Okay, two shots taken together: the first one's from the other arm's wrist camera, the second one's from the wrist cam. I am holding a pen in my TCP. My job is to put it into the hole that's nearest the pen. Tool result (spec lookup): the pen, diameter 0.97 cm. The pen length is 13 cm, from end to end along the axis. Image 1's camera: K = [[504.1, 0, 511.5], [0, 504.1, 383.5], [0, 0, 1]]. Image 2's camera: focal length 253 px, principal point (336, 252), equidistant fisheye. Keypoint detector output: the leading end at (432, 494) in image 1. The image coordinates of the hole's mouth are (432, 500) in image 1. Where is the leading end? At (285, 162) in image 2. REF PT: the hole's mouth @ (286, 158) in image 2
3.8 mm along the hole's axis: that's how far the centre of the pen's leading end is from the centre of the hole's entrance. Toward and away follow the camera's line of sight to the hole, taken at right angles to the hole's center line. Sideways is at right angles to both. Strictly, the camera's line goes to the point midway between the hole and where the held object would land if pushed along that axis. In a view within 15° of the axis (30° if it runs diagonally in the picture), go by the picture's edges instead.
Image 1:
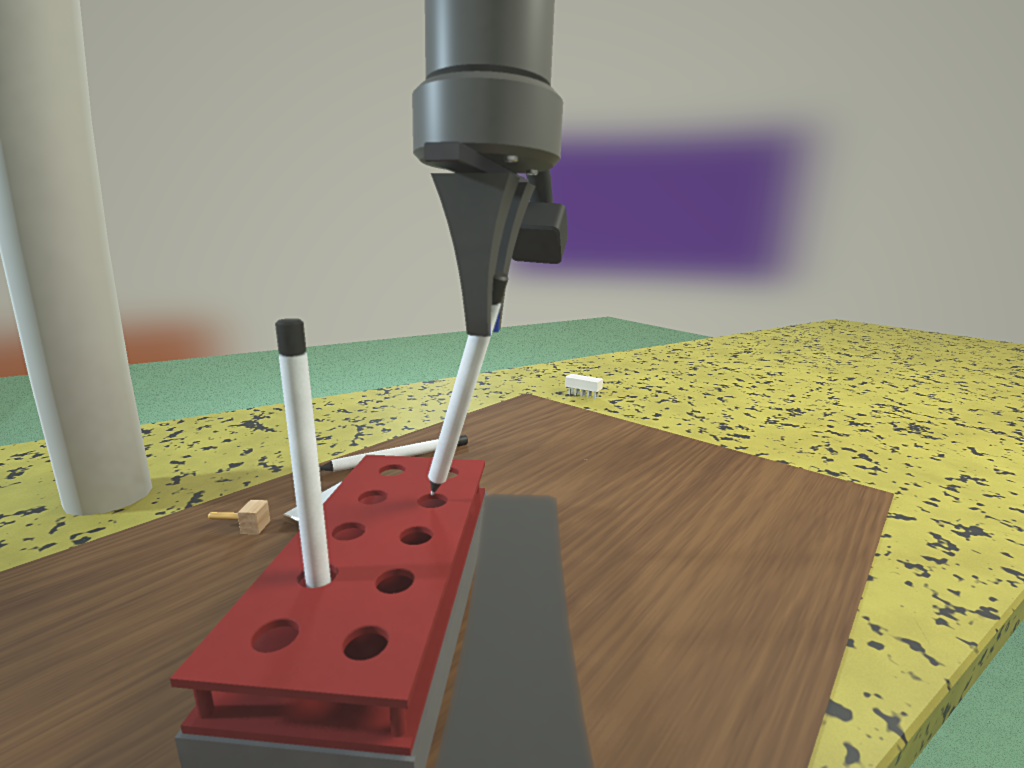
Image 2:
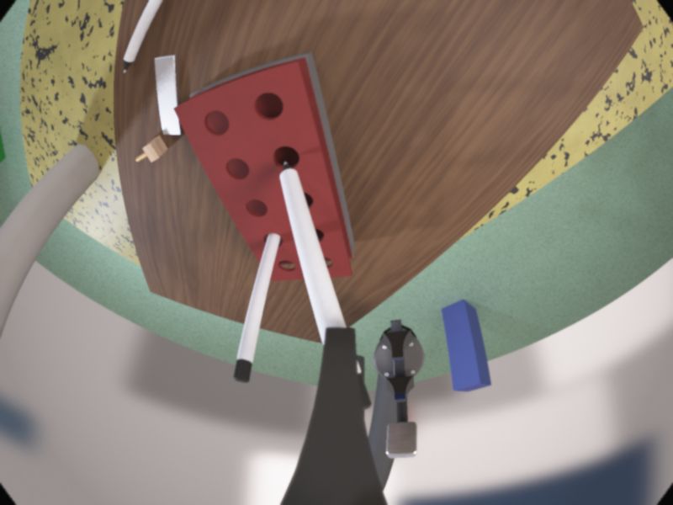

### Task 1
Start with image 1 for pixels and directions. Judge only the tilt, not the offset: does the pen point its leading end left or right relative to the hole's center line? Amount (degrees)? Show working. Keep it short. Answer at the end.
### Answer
Leading end at (432, 494)
50 mm back along its center line: (453, 422)
If it were straight, that would be at (429, 408)
The difference has a component of 23.6 px right
At about 1.98 px/mm, that's 23.6 / 1.98 = 11.9 mm
Its back end leans asin(11.9 / 50) = 14° that way, so its leading end points left
Answer: 14° left

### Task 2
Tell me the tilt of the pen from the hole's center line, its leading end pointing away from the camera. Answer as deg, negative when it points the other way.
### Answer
+16
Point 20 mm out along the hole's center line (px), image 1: (431, 467)
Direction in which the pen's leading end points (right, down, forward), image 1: [-0.29, 0.83, 0.48]
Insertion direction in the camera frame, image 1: [-0.01, 0.96, 0.28]
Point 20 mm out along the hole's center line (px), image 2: (278, 176)
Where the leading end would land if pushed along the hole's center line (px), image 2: (286, 159)
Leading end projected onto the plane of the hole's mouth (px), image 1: (432, 500)

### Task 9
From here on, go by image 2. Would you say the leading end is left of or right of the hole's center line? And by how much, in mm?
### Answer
0.5 mm right
